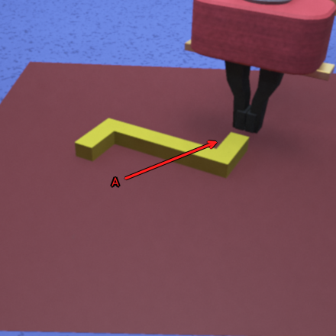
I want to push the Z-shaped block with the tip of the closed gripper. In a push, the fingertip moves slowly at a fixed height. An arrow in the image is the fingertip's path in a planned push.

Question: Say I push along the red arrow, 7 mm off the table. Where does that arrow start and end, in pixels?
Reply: From (125, 178) to (215, 142)

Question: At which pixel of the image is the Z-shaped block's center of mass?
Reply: (163, 146)

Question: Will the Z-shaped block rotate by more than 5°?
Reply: Yes.
